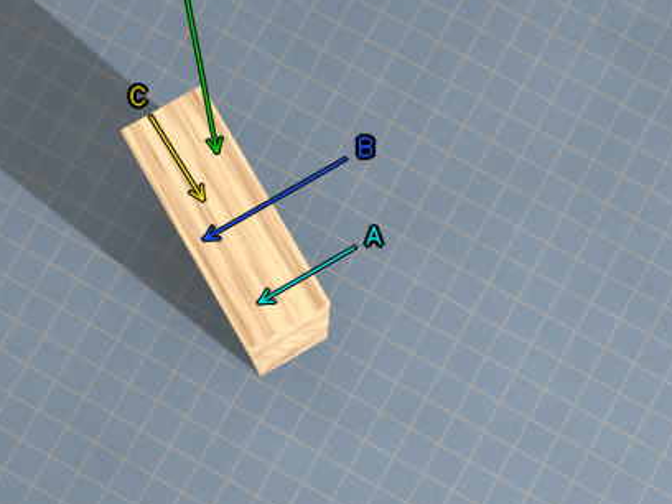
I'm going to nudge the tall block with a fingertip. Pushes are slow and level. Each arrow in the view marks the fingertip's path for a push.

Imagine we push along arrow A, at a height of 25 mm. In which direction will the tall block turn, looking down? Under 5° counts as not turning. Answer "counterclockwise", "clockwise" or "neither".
clockwise
